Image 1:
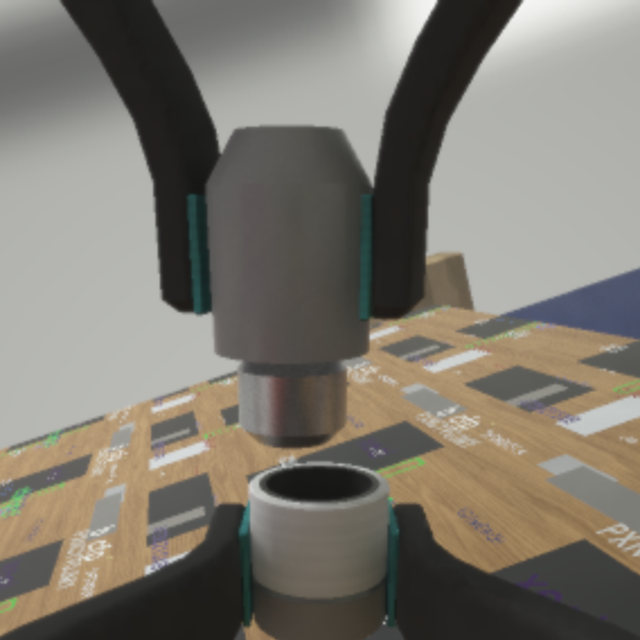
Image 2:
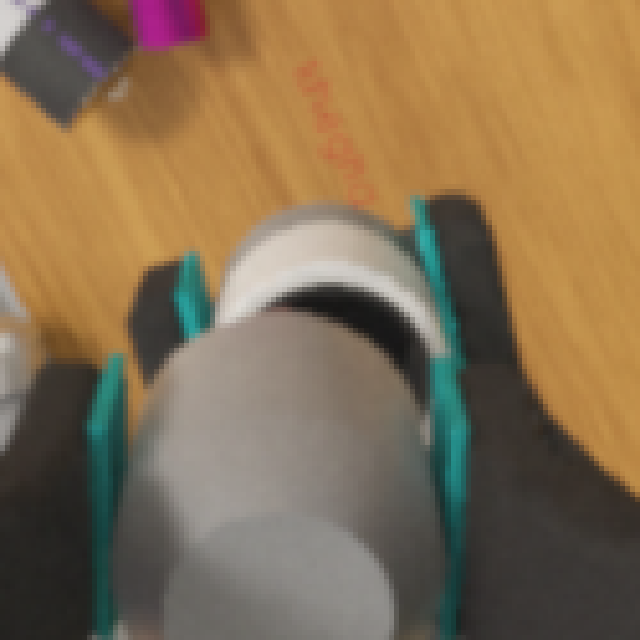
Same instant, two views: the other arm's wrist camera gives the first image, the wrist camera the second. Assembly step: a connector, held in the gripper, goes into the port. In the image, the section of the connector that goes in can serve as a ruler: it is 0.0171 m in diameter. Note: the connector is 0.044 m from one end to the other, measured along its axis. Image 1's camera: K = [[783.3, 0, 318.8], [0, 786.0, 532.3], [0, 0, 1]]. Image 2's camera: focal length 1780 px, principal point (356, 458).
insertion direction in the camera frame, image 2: [-0.04, -0.37, 0.93]
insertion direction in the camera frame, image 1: [0.00, 0.93, 0.38]
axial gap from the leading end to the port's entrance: 7 mm
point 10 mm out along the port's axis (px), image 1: (319, 421)
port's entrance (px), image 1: (319, 482)
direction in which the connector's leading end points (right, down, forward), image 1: [0.00, 0.93, 0.38]
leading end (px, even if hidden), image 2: (280, 393)
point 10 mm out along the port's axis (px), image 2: (332, 419)
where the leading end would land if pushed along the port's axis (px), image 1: (293, 478)
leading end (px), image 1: (293, 438)
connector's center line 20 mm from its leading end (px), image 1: (291, 309)
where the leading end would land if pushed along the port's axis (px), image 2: (280, 368)
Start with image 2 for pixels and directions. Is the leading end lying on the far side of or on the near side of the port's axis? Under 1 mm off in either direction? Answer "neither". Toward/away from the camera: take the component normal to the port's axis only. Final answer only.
near side
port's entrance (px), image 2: (330, 381)
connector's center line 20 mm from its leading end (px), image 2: (279, 479)
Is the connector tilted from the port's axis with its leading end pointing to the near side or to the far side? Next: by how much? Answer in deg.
0 degrees
